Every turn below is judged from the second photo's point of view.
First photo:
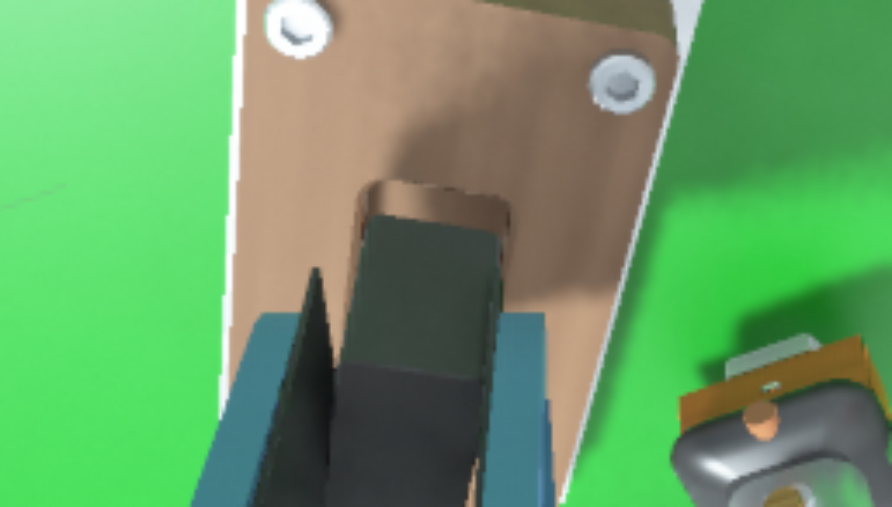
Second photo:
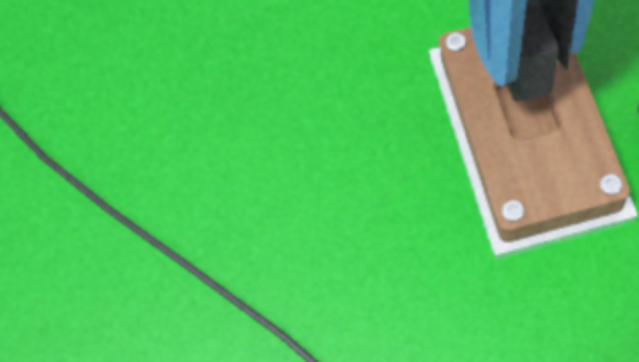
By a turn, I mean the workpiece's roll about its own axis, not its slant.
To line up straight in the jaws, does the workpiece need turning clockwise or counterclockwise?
Counterclockwise
